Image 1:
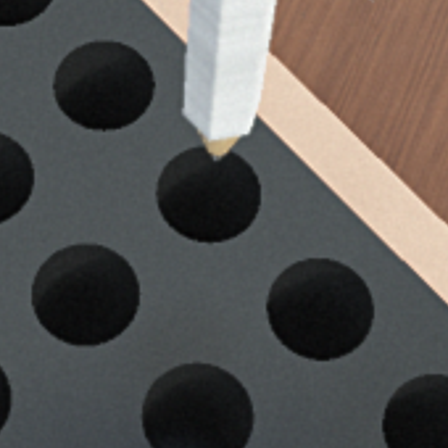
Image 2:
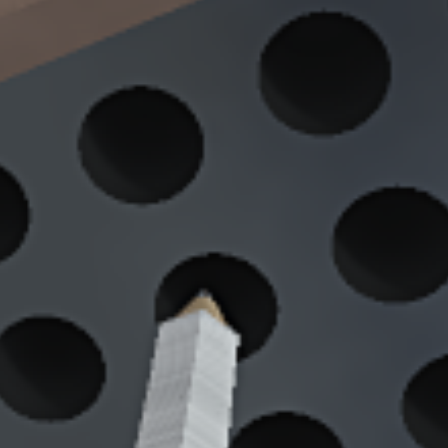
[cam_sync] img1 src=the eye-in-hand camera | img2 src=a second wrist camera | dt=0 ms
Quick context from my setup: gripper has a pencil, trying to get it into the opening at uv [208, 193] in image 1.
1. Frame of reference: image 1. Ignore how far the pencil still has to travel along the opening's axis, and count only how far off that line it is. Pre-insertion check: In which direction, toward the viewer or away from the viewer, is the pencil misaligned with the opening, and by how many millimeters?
Toward the viewer, 10.2 mm
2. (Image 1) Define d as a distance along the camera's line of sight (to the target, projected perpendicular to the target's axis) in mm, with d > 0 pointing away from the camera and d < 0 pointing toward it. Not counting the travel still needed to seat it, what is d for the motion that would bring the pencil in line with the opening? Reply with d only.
10.2
